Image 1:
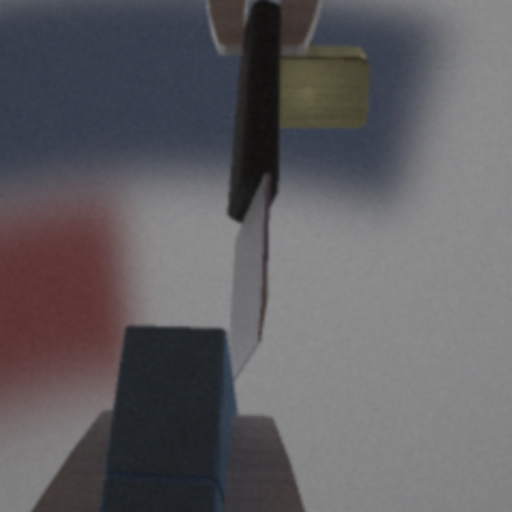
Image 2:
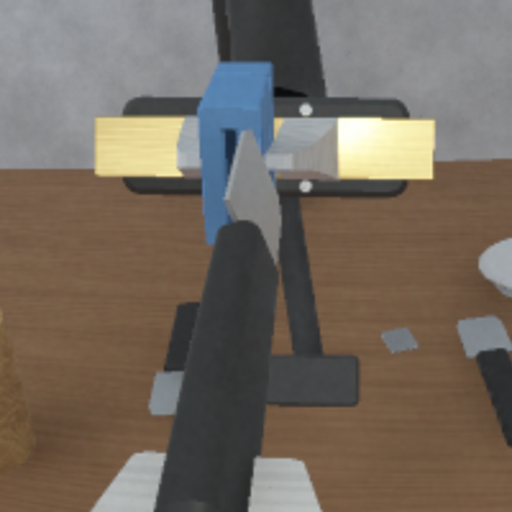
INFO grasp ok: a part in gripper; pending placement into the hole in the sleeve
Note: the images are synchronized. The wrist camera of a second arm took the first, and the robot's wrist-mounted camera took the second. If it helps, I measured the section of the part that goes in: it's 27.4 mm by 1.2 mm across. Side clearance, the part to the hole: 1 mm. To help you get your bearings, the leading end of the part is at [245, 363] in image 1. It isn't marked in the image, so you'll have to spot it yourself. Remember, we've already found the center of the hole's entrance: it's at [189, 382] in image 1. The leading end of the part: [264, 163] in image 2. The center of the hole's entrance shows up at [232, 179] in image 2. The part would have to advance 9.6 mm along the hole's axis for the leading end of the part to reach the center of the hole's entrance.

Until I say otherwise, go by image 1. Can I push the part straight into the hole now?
Not yet. Swing the part's back end 2 degrees farther from the camera, pivoting on its tip. Twist it 18 degrees clockwise, as seen from its back end. Shift the part 11.1 mm left and 8.3 mm closer to the camera. Then slide it straight in.
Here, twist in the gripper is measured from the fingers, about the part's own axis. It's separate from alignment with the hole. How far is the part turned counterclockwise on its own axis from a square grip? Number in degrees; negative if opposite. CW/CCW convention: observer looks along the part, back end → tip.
18
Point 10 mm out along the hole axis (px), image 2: [227, 195]
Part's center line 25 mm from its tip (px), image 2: [255, 210]
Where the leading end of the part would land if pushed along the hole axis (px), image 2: [267, 149]
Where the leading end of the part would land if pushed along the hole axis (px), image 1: [243, 403]
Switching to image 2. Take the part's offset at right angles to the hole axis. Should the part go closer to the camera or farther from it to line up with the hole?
Farther
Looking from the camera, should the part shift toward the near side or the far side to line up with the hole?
Far side
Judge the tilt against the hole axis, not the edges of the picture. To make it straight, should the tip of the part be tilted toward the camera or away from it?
The tip should be tilted 2° away from the camera.
